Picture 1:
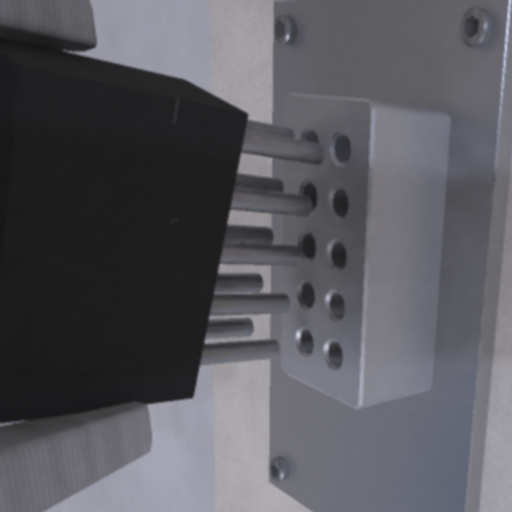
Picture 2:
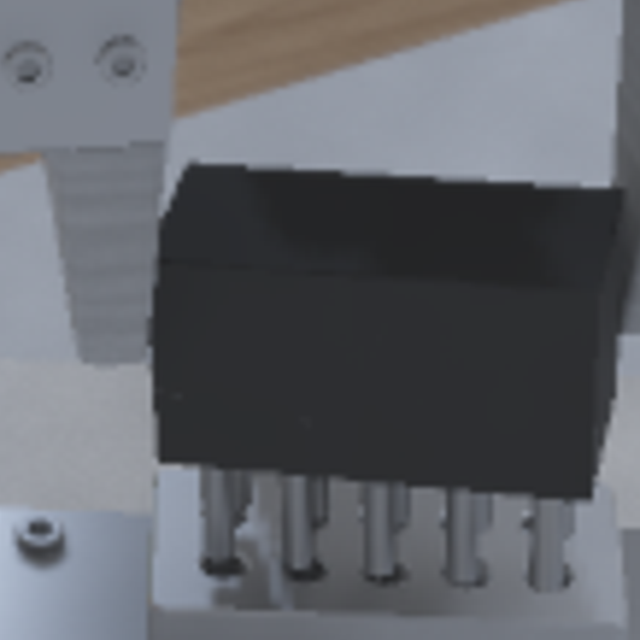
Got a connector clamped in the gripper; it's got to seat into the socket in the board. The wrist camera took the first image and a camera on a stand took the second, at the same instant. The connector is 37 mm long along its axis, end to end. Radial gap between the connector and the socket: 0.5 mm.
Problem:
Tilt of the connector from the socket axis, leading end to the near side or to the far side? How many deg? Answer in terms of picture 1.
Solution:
1.7 degrees to the far side

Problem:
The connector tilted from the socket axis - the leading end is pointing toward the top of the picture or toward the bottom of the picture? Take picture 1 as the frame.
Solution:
Down

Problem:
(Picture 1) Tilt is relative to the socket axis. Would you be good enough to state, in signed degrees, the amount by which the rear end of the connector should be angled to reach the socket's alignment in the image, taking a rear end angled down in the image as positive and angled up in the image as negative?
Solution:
+4.5°

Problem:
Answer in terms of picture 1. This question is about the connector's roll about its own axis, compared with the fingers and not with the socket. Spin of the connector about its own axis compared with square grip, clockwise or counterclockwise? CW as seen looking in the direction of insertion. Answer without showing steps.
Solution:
Clockwise

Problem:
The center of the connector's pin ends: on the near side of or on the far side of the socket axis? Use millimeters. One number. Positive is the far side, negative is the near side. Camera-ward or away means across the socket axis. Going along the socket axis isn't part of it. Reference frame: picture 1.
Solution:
4

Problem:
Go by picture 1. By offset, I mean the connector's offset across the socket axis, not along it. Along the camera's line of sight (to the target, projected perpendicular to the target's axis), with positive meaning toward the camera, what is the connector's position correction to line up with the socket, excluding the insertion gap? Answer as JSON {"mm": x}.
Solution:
{"mm": 4}

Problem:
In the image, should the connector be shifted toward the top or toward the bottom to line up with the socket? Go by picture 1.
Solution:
Toward the bottom

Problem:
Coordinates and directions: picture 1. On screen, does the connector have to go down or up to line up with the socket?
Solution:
Down

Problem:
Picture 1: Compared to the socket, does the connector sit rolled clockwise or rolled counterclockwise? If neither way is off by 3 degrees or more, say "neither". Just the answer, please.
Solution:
Clockwise

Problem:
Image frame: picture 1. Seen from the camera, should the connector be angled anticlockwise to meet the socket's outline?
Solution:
Yes
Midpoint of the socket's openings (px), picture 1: [321, 250]
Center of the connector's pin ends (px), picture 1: [281, 246]
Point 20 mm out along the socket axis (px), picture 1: [188, 257]
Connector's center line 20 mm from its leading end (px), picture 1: [141, 239]
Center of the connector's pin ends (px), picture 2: [387, 541]
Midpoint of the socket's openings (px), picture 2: [384, 543]
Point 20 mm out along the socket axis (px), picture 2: [400, 383]
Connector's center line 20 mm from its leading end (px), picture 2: [385, 377]
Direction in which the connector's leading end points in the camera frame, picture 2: [0.13, 0.75, 0.65]
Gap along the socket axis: 4 mm
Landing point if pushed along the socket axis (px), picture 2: [384, 572]
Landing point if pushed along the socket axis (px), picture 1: [304, 245]
